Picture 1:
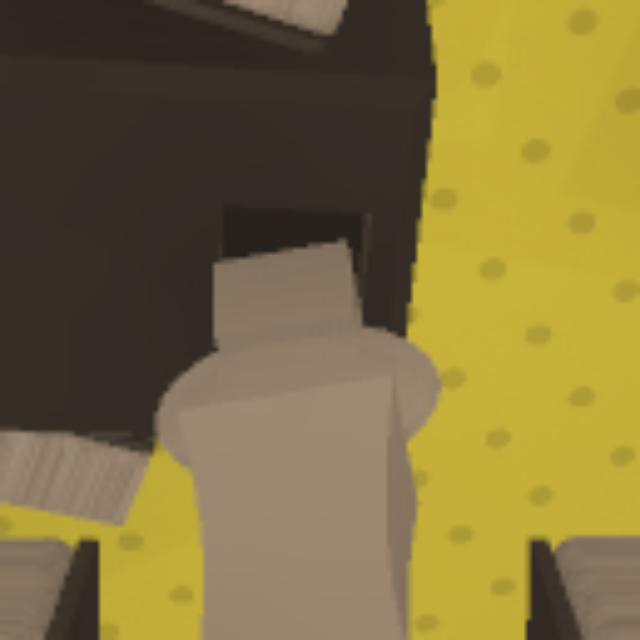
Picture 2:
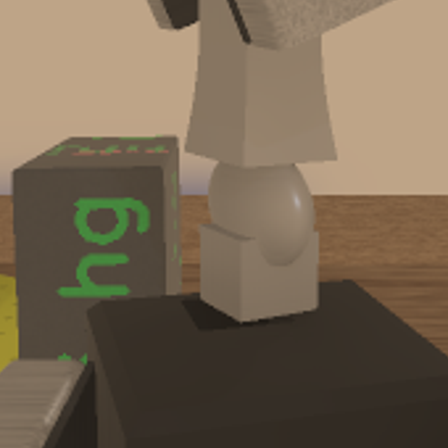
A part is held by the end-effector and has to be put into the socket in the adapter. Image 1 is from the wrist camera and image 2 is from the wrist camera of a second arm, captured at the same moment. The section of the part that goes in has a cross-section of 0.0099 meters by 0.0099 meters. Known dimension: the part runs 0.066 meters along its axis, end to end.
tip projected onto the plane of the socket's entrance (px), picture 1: x=292, y=297
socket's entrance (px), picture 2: x=236, y=310
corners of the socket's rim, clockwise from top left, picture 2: x=180, y=300, x=268, y=292, x=295, y=321, x=199, y=331
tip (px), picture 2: x=257, y=305
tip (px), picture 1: x=292, y=300
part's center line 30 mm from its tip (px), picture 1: x=308, y=600
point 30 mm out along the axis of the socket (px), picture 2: x=235, y=45
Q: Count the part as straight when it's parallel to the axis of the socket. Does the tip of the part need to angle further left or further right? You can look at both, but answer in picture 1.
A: Further right
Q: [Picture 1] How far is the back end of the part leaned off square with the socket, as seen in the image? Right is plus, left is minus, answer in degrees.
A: 2°
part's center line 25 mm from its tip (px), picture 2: x=258, y=86
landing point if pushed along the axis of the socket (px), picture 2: x=257, y=308
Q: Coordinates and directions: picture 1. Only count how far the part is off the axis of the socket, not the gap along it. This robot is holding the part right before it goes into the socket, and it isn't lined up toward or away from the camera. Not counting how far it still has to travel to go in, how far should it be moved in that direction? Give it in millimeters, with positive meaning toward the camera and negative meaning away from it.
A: +2.6 mm
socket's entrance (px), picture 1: x=293, y=269
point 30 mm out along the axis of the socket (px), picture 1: x=293, y=560
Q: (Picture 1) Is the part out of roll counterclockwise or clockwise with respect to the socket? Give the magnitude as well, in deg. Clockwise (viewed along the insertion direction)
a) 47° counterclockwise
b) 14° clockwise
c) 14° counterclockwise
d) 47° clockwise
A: c
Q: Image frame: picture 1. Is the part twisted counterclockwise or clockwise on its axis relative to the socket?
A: counterclockwise
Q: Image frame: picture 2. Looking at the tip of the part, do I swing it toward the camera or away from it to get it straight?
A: Away
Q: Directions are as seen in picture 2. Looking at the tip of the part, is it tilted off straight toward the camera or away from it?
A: Toward
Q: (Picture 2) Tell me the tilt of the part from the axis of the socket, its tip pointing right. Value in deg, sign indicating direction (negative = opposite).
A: 0
